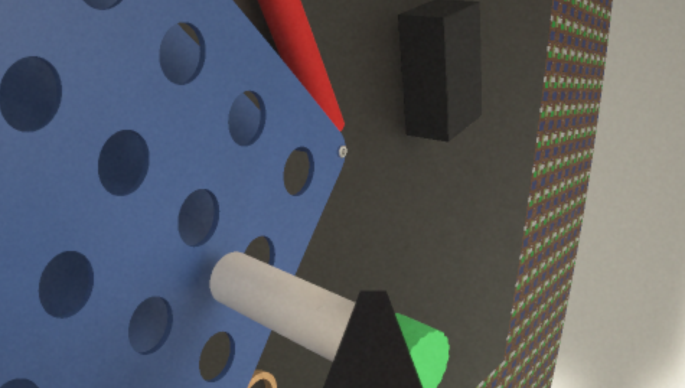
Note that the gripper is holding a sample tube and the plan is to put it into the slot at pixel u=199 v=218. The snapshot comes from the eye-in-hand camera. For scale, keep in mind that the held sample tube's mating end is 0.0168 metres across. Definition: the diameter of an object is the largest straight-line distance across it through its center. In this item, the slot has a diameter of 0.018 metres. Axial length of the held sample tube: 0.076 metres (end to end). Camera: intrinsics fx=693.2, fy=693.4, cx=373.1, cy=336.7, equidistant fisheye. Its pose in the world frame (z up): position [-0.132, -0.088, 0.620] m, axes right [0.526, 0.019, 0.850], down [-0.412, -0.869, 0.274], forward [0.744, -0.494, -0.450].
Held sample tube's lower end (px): (229, 276)
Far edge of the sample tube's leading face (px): (246, 281)
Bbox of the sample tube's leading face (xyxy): [210, 253, 248, 299]
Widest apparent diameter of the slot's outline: 59 px
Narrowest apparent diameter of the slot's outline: 40 px
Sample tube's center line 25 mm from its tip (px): (283, 302)
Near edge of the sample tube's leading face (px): (211, 272)
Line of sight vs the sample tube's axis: 43°
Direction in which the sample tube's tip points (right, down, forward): [-0.75, -0.35, 0.56]
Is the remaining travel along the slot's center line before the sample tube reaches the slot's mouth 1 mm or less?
No
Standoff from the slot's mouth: 7.5 mm
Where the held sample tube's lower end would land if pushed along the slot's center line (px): (212, 271)
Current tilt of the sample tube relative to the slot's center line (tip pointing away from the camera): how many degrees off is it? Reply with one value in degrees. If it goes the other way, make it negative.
8
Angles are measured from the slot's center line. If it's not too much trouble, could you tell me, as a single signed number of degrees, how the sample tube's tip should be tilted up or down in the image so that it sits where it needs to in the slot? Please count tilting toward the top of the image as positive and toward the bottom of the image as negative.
-6°
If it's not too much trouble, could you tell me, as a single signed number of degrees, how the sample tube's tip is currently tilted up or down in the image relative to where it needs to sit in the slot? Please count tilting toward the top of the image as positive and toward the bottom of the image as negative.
+6°
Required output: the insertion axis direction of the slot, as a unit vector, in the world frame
[0.00, 0.00, -1.00]
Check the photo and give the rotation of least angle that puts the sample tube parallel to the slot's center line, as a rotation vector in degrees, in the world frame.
[-1, 9, 0]
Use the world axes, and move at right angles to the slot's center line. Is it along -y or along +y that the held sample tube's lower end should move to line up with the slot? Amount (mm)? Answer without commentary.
19.2 mm +y
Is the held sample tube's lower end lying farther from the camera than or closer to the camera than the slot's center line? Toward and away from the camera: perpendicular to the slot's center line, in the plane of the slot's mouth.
Farther
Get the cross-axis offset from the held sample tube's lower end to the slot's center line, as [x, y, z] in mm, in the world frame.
[-3.6, 19.2, 0.0]
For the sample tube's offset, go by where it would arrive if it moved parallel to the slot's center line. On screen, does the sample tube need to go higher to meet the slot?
Yes
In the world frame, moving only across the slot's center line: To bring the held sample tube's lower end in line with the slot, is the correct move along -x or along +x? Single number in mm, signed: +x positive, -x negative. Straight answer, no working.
-3.6
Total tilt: 9°
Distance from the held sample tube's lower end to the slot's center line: 19.5 mm
